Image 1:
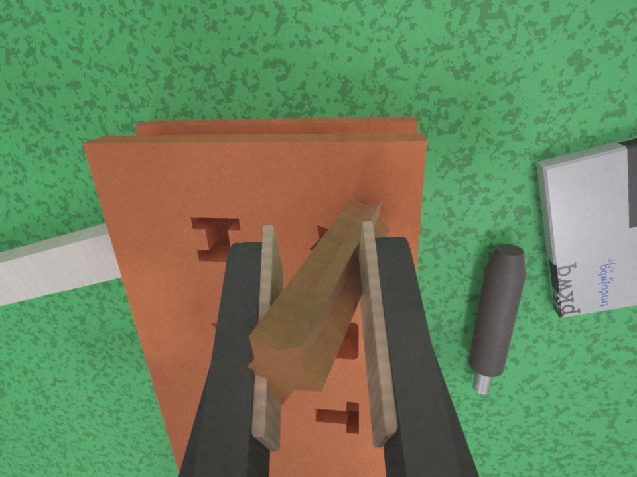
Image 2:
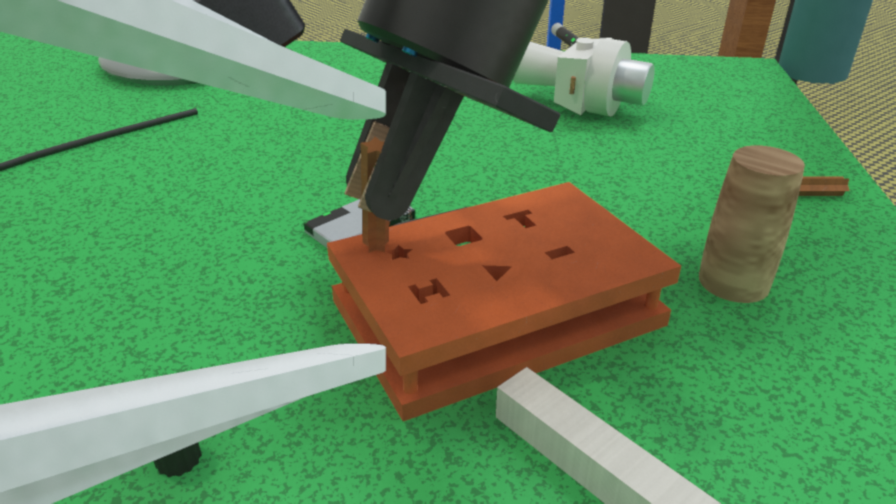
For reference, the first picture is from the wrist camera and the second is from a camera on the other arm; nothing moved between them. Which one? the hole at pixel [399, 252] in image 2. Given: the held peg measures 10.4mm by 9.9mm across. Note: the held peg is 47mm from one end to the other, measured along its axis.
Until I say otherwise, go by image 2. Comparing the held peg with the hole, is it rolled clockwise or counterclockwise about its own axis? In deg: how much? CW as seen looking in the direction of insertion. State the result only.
0°

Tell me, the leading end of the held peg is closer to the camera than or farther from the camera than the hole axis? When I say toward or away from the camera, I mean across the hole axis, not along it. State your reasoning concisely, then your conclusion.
Image 2: tip at (375, 245), hole at (399, 252)
Image 1: tip at (365, 218), hole at (332, 243)
Let g be the gap along the axis, d the offset away from image 2's camera, and s the offset to the right in image 2
s ≈ -8.9 mm
In image 2 it looks 3.4 mm out along the axis: 0.83 g + 0.56 d + 0.01 s = 3.4
In image 1 it looks 5.8 mm across the axis (right is positive): 0.99 d - 0.12 s = 5.8
Solving: g = 1.0 mm, d = 4.8 mm
Final answer: farther

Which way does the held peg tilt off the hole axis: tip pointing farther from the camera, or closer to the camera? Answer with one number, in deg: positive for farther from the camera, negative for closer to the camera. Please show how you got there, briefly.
If it were straight, the held peg would be seen about 57° from end-on
It's seen about 47° from end-on
Its tail end leans 57 - 47 = 10° closer to the camera, so its tip points farther from the camera
Final answer: 10

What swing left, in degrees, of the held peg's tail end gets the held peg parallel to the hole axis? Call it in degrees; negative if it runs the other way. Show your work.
Tip at (375, 245)
30 mm back along its center line: (376, 184)
If it were straight, that would be at (371, 176)
The difference has a component of 4.5 px right
At about 2.77 px/mm, that's 4.5 / 2.77 = 1.6 mm
Its tail end leans asin(1.6 / 30) = 3° that way, so its tip points left
Final answer: 3
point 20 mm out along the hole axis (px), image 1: (320, 292)
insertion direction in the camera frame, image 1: [0.13, -0.44, 0.89]
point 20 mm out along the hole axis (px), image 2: (397, 207)
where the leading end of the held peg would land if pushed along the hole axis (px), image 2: (376, 247)
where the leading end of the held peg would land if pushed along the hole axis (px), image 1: (366, 216)

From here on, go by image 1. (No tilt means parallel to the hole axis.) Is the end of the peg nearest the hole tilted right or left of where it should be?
right
